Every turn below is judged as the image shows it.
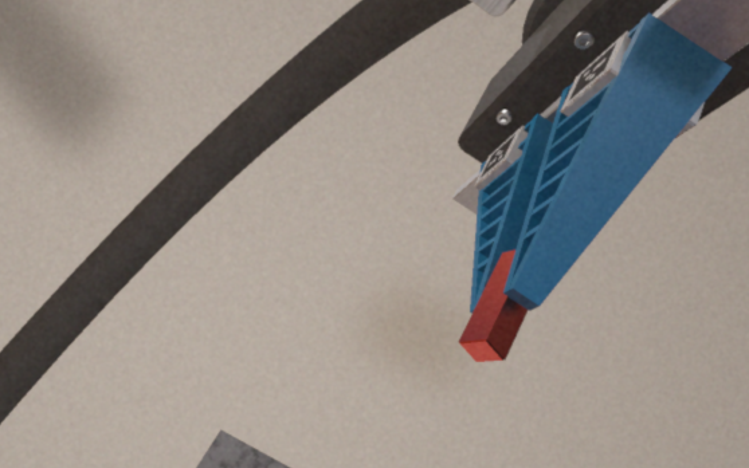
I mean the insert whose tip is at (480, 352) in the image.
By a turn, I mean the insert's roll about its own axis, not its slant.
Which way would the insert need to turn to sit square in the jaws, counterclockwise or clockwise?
counterclockwise
